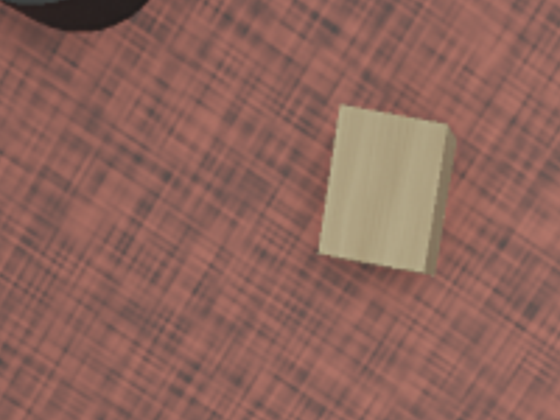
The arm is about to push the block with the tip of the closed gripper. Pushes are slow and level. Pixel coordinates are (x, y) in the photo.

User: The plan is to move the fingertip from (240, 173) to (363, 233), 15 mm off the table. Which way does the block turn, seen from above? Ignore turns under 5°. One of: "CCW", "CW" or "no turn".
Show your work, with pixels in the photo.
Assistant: In the photo, it goes mostly right.
The center of mass is at (390, 194).
The push's line passes below the center of mass.
Pushing right, below the center of mass, turns it counterclockwise.
Answer: CCW
